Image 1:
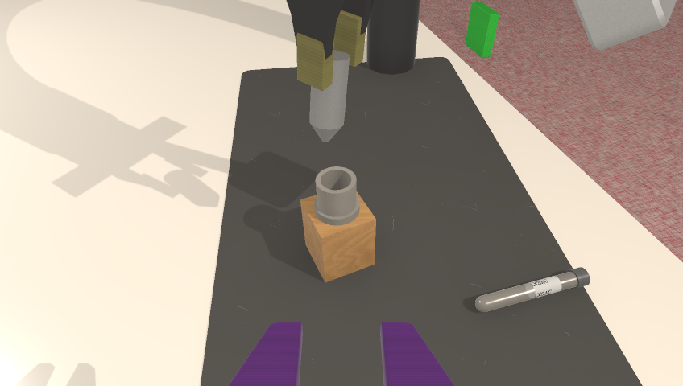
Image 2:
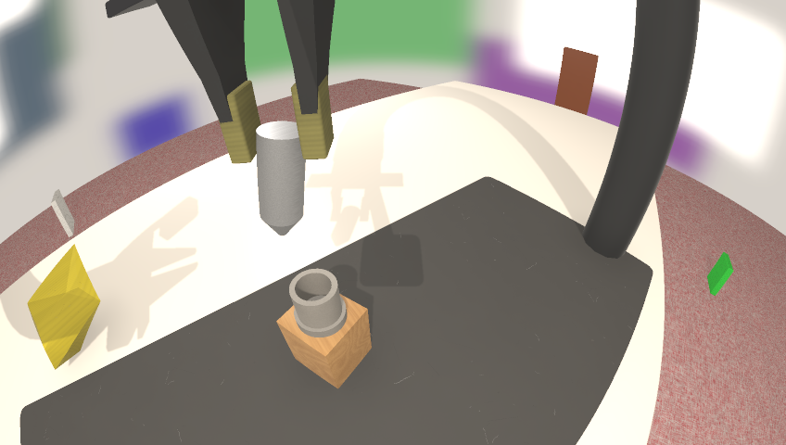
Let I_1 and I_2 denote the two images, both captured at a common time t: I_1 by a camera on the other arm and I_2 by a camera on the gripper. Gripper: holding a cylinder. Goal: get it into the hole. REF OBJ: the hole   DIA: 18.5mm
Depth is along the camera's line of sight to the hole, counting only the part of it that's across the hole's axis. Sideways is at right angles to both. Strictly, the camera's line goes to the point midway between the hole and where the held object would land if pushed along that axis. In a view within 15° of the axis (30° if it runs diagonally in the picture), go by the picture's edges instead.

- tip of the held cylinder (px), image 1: (325, 140)
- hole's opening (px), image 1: (335, 179)
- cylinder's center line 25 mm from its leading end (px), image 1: (328, 96)
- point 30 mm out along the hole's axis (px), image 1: (334, 138)
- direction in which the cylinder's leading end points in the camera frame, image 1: [-0.08, 0.83, 0.55]
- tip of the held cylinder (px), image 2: (282, 233)
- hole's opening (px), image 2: (313, 286)
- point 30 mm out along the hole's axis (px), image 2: (301, 239)
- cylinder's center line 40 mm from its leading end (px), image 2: (281, 145)
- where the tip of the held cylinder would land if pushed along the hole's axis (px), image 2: (297, 285)
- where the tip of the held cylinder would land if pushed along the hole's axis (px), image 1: (328, 187)
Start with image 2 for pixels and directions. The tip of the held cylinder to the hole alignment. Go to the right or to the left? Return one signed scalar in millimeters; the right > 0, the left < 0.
7.1
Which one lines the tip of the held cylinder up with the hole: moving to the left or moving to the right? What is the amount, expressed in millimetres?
right, 7.1 mm
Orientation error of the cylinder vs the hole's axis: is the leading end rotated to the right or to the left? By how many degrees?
left, 10°
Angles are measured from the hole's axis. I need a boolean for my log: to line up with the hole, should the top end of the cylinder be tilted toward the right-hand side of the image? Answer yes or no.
no
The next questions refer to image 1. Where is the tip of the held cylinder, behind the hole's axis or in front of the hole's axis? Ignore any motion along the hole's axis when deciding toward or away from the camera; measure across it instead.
in front
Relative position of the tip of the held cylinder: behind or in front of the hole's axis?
in front
